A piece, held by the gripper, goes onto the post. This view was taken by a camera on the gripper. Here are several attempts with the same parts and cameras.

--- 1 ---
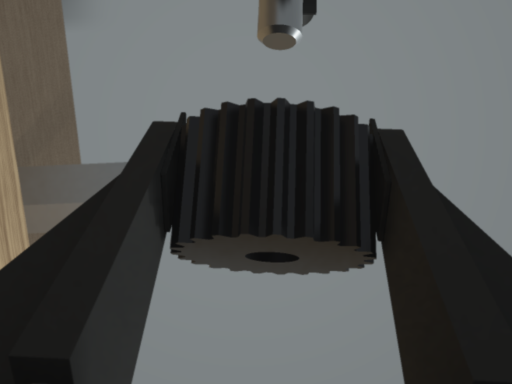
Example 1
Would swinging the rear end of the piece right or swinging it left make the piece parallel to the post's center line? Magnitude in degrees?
Left, 0.1°

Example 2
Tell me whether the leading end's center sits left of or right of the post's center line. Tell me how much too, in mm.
0.0 mm

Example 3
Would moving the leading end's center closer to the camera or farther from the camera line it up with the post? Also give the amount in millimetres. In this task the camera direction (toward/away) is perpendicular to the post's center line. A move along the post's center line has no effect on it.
Farther, 0.1 mm

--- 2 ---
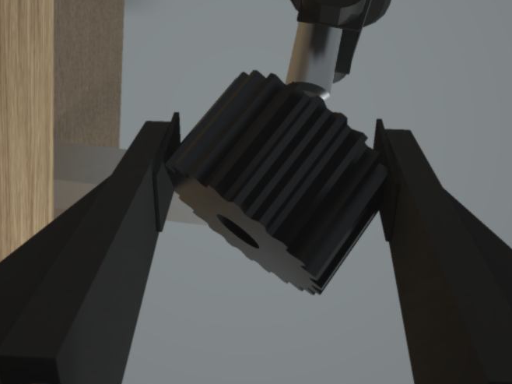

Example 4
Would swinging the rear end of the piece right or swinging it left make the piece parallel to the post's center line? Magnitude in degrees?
Right, 24.7°

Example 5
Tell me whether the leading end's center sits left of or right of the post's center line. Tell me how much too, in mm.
Right, 2.0 mm

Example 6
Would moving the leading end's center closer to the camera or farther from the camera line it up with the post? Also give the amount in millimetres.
Farther, 1.1 mm

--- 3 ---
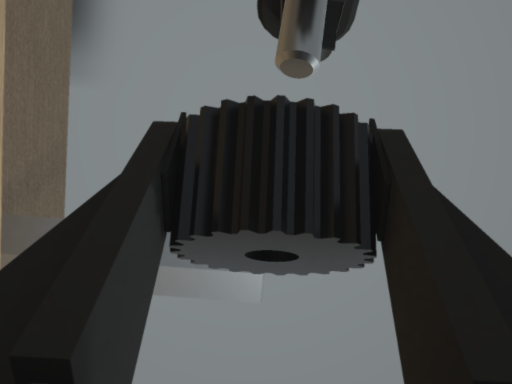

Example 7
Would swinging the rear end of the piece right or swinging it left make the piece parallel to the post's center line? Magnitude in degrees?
Left, 6.2°

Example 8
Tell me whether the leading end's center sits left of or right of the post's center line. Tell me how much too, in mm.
Left, 1.7 mm

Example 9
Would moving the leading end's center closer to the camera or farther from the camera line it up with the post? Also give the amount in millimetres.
Farther, 0.6 mm

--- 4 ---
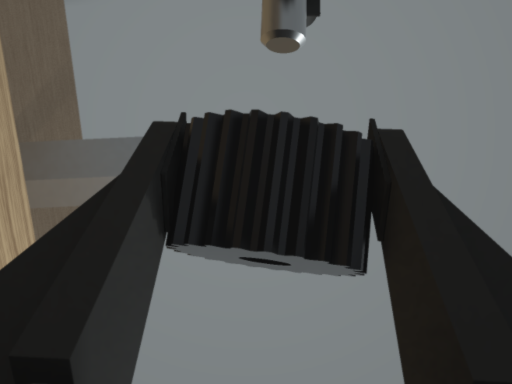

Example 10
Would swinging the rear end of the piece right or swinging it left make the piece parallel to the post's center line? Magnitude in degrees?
Right, 5.1°

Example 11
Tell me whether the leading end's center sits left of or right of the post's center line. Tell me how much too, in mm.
0.0 mm

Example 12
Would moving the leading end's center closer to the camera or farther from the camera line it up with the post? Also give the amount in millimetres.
Farther, 0.1 mm

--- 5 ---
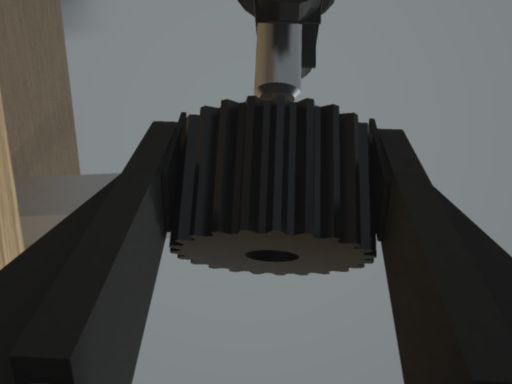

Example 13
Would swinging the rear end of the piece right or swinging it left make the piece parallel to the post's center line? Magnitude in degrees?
0.0°

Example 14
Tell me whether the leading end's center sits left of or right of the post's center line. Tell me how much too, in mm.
0.0 mm

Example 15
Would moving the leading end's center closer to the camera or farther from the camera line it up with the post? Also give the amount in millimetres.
0.0 mm

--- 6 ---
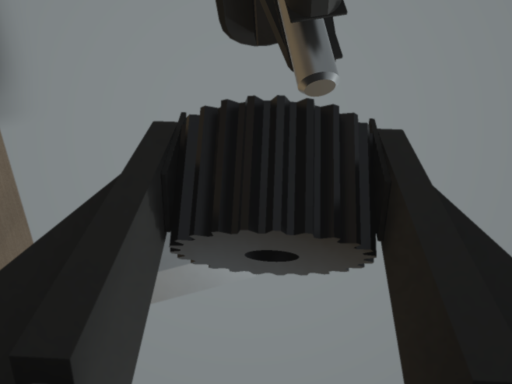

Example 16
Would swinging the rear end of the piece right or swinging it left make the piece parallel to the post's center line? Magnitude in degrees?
Right, 12.6°

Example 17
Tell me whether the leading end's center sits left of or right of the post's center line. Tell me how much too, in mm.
Left, 9.5 mm

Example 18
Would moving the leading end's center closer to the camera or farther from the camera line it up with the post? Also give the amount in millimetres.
Farther, 9.3 mm

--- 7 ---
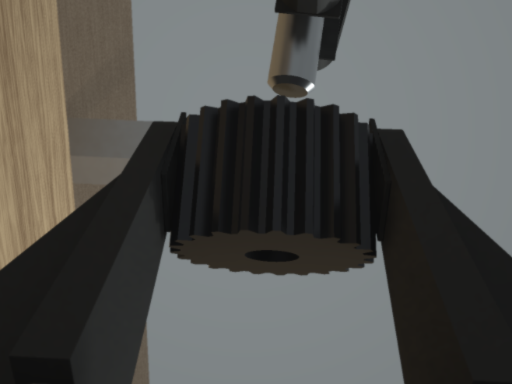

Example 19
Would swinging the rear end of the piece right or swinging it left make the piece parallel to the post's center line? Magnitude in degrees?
Left, 6.3°

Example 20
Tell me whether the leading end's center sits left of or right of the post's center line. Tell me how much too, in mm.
Left, 1.2 mm

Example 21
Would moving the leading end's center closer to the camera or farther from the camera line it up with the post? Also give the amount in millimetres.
Closer, 1.5 mm

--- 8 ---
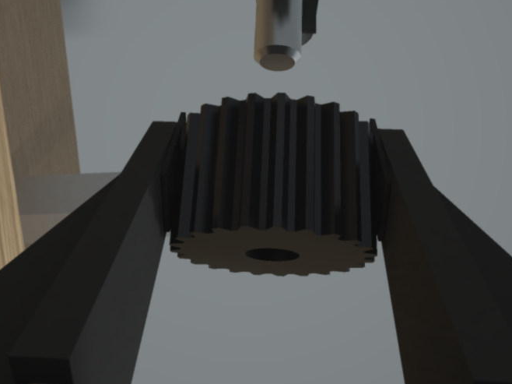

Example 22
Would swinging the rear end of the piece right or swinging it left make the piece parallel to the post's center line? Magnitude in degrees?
Right, 0.1°

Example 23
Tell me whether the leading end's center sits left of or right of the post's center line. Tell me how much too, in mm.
Right, 0.3 mm

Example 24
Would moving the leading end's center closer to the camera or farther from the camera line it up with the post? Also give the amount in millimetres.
Closer, 4.0 mm
